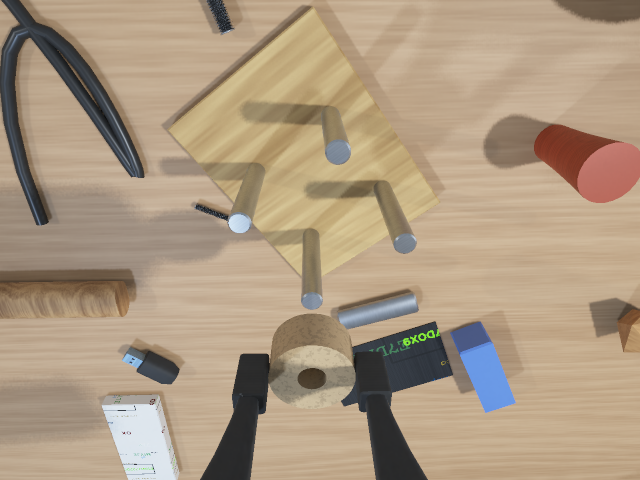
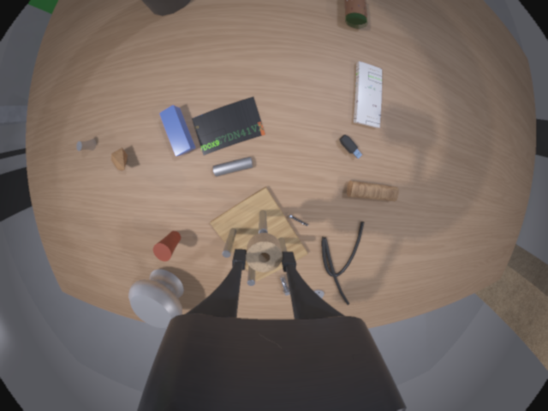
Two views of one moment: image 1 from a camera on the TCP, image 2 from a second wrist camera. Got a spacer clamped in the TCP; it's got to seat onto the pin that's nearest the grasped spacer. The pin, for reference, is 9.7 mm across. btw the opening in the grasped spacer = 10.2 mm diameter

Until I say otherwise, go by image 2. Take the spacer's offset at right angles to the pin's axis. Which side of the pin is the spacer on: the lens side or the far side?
the far side

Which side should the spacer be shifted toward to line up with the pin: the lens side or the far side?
the lens side

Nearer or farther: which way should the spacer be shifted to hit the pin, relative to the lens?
Nearer
